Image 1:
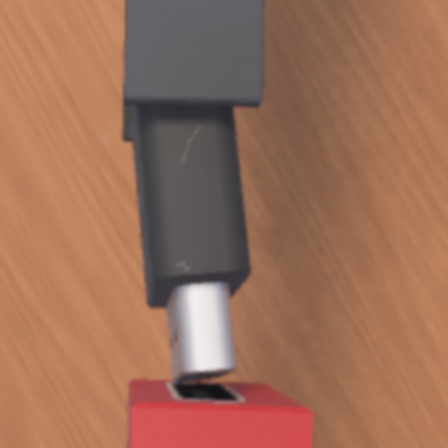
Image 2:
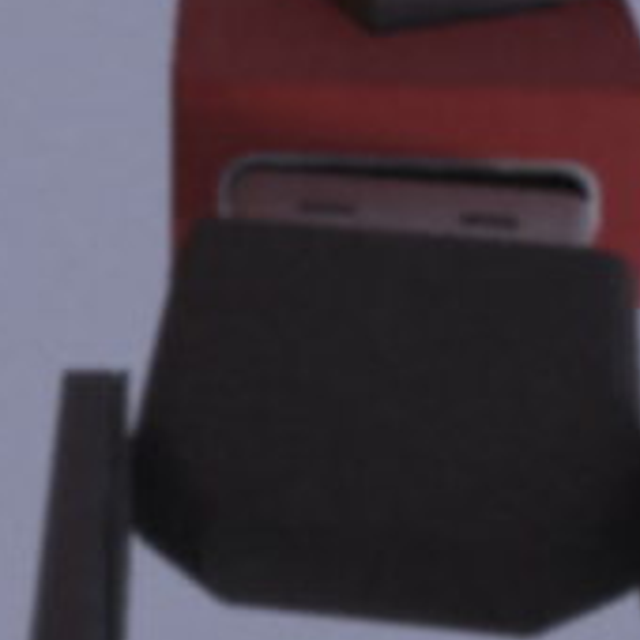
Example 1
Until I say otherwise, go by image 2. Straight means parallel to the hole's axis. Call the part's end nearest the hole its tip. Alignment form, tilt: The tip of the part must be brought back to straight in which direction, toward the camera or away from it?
The tip must be brought back 5° away from the camera.

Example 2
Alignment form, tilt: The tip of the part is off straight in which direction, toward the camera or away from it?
The tip is off straight by 5° toward the camera.

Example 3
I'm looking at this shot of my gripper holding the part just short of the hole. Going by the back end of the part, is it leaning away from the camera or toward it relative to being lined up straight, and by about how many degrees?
Away from the camera, 5°

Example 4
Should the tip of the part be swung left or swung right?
It should be swung left.

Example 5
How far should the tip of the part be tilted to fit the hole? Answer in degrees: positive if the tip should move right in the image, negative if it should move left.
-7°
